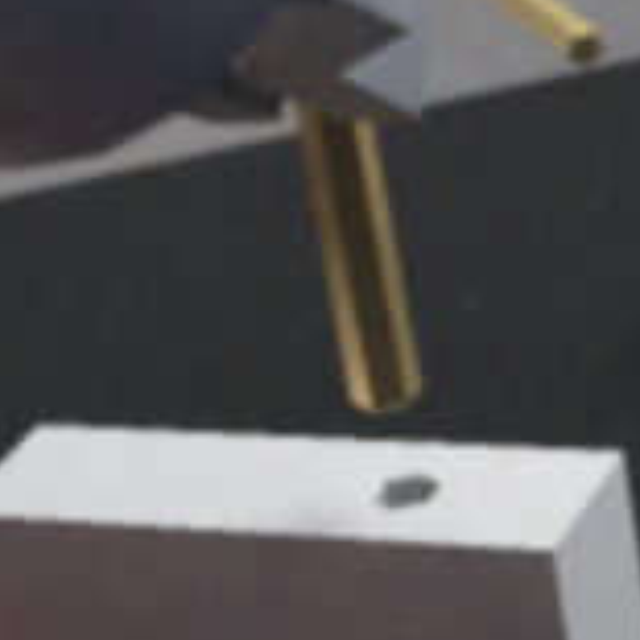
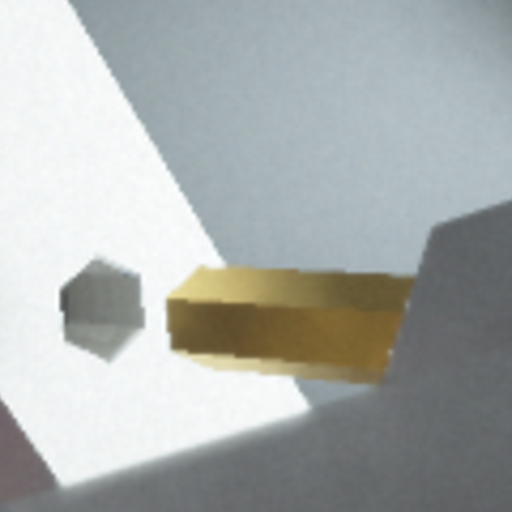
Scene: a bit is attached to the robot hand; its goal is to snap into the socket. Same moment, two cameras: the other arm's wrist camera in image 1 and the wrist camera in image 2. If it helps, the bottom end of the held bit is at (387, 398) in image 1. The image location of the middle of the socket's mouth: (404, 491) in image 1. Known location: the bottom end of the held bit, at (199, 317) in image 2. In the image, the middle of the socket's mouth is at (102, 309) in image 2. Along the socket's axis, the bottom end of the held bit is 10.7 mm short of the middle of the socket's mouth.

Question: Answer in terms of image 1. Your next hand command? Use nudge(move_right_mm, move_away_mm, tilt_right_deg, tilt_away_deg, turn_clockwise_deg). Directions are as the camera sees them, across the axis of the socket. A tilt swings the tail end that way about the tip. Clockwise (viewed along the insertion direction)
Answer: nudge(0.0, 0.0, 0, 0, 0)

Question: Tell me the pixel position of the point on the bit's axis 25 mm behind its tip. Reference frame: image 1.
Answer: (344, 174)

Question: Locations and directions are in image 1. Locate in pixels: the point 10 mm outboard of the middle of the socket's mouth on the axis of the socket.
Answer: (388, 405)

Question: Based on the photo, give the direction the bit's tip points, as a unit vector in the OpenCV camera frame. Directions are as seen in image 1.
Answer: [0.19, 0.93, 0.33]

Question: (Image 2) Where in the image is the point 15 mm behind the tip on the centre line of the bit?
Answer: (351, 328)

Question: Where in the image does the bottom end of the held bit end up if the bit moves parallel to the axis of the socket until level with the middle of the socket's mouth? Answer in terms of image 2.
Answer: (102, 309)

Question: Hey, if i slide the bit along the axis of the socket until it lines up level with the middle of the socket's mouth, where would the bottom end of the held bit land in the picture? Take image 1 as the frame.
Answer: (404, 491)
